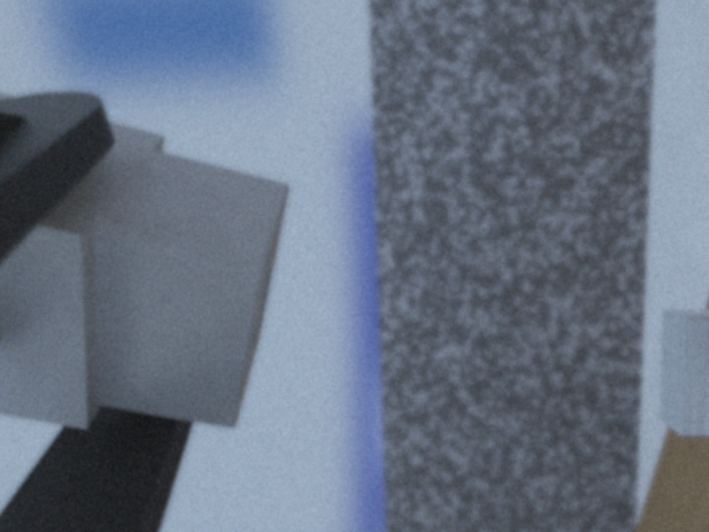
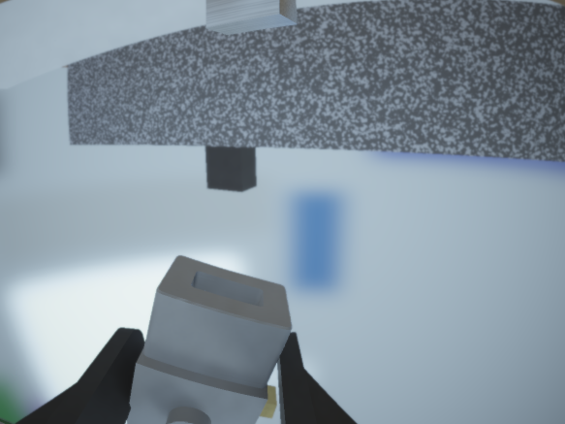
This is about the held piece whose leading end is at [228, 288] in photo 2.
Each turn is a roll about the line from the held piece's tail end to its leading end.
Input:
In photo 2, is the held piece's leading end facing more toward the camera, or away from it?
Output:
Toward

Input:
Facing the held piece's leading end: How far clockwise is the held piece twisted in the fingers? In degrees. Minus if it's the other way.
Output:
-0.4
